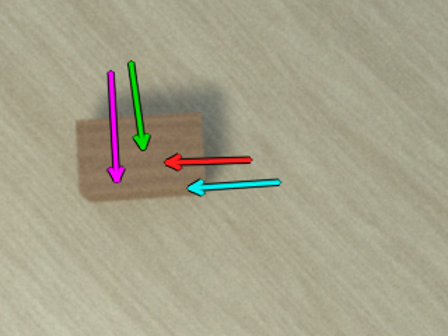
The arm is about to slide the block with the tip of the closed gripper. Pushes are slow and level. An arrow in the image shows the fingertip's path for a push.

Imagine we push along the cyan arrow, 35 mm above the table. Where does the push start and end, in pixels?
From (278, 182) to (190, 188)

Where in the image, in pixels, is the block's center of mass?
(143, 159)

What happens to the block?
It slides, and turns clockwise by about 15° (seen from above).
